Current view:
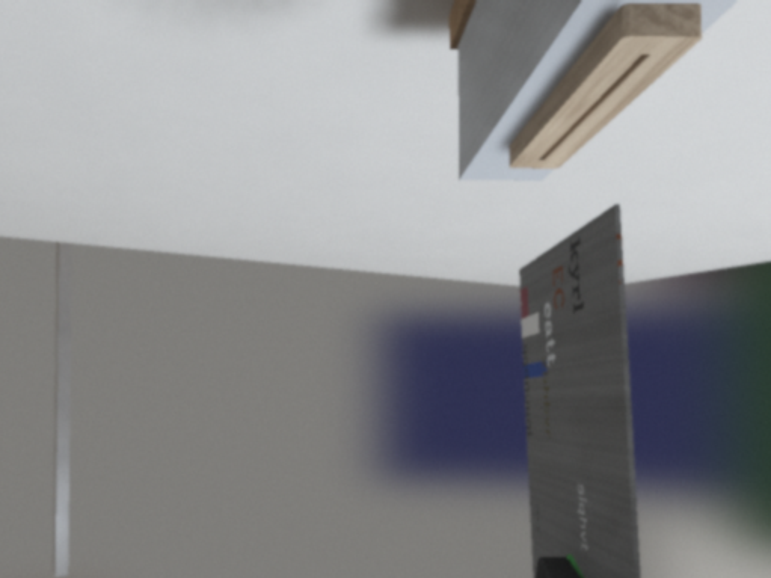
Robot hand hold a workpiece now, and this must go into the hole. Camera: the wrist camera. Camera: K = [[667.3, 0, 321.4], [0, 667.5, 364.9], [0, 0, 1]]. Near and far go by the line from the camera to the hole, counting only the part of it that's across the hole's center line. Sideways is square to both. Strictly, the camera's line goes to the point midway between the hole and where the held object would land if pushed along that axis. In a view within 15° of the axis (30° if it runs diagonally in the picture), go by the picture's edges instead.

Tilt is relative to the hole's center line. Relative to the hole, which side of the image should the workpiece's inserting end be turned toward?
Right
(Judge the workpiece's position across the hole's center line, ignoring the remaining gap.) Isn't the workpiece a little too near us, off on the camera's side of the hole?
Yes
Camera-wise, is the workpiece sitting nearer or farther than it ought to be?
nearer
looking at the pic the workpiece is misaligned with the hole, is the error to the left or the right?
to the left
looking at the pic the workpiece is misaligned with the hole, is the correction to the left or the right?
to the right
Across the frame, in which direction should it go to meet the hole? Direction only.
right
